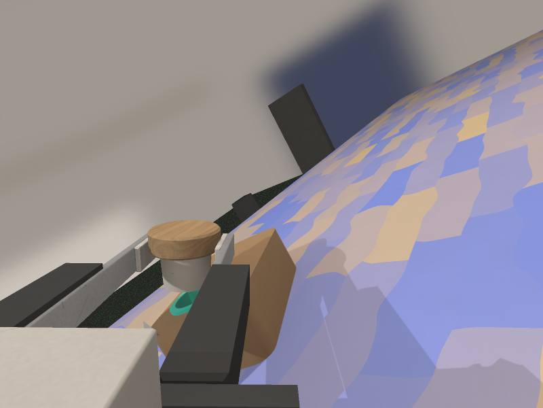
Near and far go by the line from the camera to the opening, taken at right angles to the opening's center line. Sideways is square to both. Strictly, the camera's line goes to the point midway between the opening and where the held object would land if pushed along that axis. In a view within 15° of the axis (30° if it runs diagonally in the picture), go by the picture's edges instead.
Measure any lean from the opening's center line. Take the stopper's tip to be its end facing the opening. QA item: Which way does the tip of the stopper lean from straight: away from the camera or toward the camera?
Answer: The tip leans 13° away from the camera.
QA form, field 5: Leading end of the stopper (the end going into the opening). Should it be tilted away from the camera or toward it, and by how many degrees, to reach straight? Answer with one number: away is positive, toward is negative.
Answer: -13°
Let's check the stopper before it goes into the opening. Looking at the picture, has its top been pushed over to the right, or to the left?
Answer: Right
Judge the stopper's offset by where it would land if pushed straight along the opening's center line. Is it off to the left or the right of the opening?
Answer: left
